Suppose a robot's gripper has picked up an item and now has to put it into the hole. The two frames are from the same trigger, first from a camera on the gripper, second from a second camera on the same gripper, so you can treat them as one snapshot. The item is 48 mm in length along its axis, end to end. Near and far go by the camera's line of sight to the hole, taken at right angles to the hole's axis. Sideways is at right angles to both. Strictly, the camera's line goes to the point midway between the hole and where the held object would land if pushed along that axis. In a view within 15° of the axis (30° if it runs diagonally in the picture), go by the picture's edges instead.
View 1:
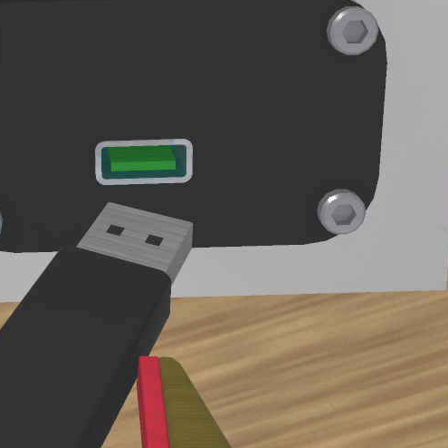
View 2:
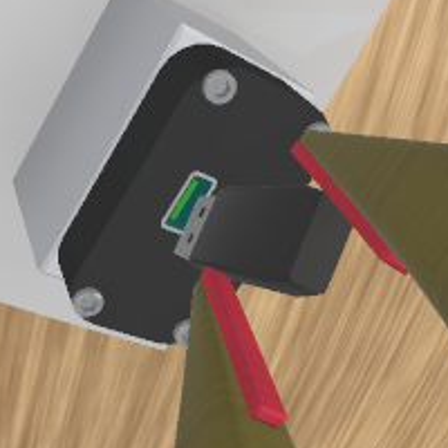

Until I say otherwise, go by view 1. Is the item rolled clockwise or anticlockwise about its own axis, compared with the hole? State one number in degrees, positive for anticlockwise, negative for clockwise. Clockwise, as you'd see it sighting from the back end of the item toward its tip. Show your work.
Across its tip, its midline runs from (108, 214) to (192, 235)
Matched to the hole, that would run from (108, 216) to (193, 233)
So it's rolled about 3° clockwise
Answer: -3
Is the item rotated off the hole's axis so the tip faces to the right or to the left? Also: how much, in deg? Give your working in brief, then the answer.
Tip at (149, 224)
30 mm back along its center line: (51, 380)
If it were straight, that would be at (179, 342)
The difference has a component of 136.6 px to the left
At about 9.64 px/mm, that's 136.6 / 9.64 = 14.2 mm
Its back end leans asin(14.2 / 30) = 28° that way, so its tip points to the right
Answer: Right, 28 degrees
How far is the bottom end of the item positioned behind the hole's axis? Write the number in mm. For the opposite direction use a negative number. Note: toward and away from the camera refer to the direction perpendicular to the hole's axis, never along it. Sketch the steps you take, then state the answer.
View 1: tip at (149, 224), hole at (143, 162)
View 2: tip at (195, 229), hole at (188, 203)
Let g be the gap along the axis, d the offset away from view 1's camera, and s the offset to the right in view 1
s ≈ -1.5 mm
In view 1 it looks 8.3 mm out along the axis: 0.33 g + 0.94 d + 0.02 s = 8.3
In view 2 it looks 4.8 mm out along the axis: 0.59 g - 0.6 d + 0.54 s = 4.8
Solving: g = 13.6 mm, d = 4.1 mm
Answer: 4.1
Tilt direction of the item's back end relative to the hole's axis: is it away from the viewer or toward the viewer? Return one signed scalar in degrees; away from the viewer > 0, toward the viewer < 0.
7
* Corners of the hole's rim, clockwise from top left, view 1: (101, 147), (186, 144), (186, 176), (101, 179)
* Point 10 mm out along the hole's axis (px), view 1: (150, 185)
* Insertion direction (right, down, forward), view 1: [0.01, -0.28, 0.96]
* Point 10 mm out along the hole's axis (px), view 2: (205, 228)
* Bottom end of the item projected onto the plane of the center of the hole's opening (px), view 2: (173, 194)
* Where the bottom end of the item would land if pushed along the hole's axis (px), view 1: (140, 189)
